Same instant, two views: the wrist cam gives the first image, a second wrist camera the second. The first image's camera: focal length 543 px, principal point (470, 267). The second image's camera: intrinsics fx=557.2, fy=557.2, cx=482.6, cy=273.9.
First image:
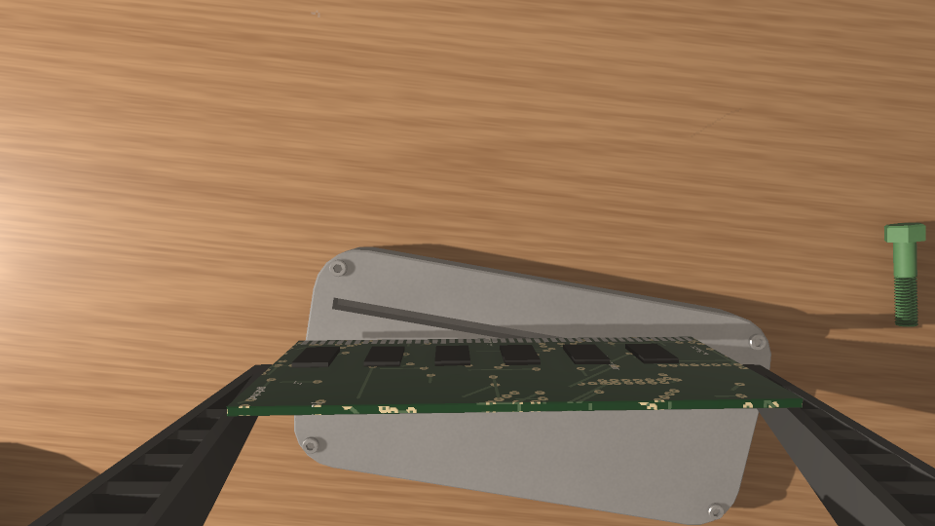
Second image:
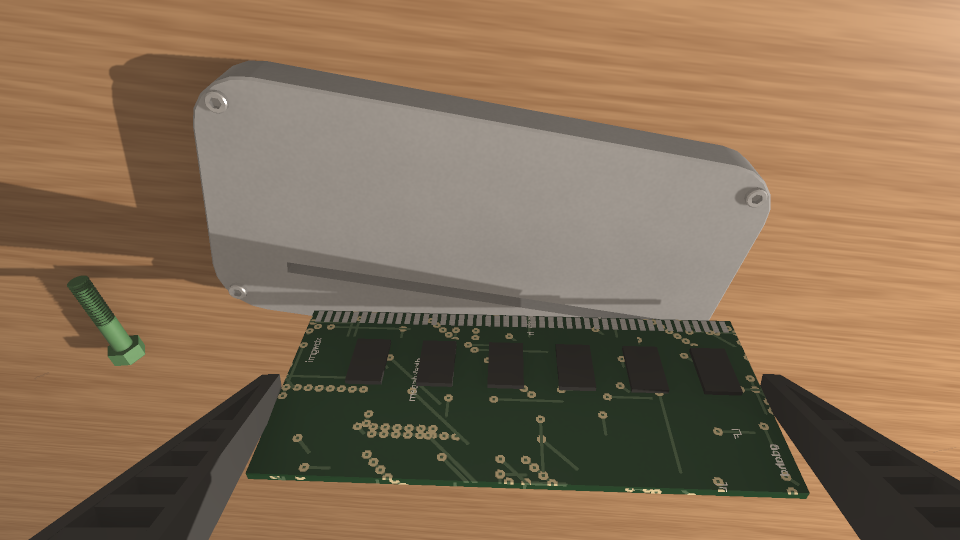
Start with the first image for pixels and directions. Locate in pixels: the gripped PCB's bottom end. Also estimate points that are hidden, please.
(497, 341)
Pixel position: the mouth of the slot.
(521, 335)
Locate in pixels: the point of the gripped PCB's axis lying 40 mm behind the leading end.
(519, 402)
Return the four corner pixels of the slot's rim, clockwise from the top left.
(338, 298), (701, 361), (698, 372), (336, 309)
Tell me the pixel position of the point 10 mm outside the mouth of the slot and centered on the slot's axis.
(525, 346)
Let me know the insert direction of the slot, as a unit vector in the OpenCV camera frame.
[-0.02, -0.12, 0.99]
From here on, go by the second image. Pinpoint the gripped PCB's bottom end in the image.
(519, 317)
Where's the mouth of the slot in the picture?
(492, 298)
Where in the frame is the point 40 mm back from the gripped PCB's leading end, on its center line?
(522, 475)
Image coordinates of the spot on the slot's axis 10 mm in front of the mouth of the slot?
(491, 327)
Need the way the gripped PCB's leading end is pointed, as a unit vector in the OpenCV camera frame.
[0.04, -0.61, 0.79]
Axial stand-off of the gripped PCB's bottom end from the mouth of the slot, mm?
6.4 mm
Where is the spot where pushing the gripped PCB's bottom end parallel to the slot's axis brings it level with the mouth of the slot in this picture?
(518, 299)
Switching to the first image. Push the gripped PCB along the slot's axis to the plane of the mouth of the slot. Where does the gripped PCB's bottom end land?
(495, 335)
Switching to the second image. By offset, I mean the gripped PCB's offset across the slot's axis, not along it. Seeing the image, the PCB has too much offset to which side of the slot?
The right
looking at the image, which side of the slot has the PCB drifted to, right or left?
right
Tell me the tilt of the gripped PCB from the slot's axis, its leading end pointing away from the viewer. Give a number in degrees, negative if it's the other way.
0
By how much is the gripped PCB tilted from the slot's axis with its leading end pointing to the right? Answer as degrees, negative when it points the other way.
1
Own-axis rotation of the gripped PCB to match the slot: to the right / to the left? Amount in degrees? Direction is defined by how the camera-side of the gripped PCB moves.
right, 10°
